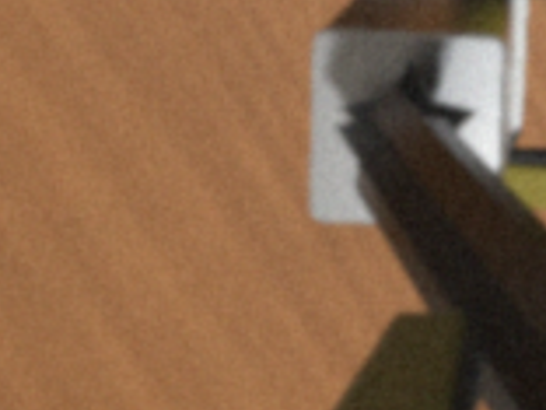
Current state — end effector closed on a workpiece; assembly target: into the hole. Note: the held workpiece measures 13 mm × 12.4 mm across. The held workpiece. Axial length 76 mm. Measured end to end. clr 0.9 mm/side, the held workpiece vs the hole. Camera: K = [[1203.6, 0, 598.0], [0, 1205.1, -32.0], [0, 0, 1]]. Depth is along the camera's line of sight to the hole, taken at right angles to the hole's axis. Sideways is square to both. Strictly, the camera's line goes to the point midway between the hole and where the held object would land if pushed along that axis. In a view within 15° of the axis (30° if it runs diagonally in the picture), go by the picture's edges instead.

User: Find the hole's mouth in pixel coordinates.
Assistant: [406, 130]
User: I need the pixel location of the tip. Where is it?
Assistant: [388, 138]
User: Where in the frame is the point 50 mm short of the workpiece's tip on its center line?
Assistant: [525, 316]
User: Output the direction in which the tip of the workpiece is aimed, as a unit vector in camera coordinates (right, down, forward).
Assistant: [-0.38, -0.15, 0.91]
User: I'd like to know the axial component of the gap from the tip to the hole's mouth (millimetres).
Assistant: 6.0 mm
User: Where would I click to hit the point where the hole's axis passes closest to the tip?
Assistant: [400, 144]
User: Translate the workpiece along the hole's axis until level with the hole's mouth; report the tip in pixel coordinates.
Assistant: [395, 124]
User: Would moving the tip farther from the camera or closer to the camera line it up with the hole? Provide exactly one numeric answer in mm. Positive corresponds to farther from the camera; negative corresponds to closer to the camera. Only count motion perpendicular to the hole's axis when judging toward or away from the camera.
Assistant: 0.1
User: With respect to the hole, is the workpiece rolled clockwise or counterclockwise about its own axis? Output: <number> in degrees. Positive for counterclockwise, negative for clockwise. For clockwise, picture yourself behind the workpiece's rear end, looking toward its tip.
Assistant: 0
